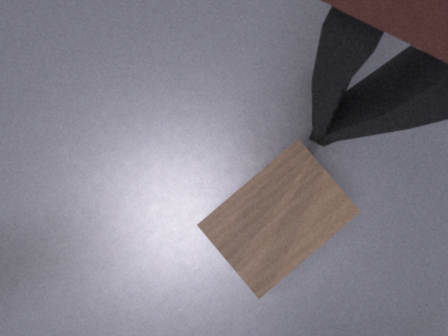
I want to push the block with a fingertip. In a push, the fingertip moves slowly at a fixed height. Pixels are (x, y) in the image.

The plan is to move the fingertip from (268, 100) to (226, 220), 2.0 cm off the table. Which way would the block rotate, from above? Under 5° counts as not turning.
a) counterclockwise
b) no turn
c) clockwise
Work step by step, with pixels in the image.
In the image, it goes mostly down.
The center of mass is at (276, 217).
The push's line passes left of the center of mass.
Pushing down, left of the center of mass, turns it counterclockwise.
Answer: a
